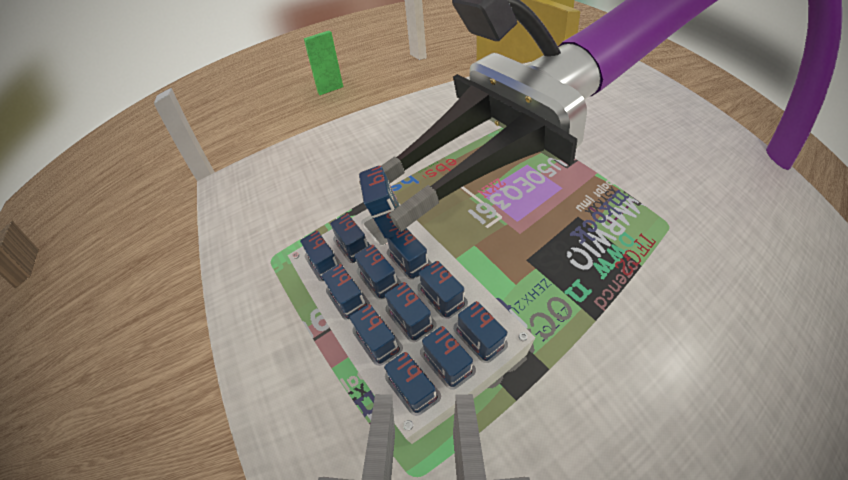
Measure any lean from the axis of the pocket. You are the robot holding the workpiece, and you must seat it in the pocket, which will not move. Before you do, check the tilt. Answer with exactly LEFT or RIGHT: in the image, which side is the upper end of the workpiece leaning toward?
LEFT

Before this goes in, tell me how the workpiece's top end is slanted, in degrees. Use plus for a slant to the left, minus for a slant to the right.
+10.3°

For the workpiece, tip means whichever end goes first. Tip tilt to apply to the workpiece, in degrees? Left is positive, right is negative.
+10.3°

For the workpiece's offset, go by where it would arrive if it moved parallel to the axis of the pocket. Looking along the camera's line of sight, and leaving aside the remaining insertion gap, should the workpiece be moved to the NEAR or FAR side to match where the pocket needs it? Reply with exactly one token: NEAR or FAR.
FAR

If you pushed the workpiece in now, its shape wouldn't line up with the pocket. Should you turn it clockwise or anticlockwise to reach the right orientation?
Turn it anticlockwise.

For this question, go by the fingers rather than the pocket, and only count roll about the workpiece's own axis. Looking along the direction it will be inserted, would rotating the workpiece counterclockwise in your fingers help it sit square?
Yes

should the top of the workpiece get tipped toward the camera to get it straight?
no

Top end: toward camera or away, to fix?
away

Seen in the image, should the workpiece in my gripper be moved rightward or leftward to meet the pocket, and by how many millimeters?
Leftward, 8.9 mm

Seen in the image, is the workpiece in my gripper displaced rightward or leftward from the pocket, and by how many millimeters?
Rightward, 8.9 mm

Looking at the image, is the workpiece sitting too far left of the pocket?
No
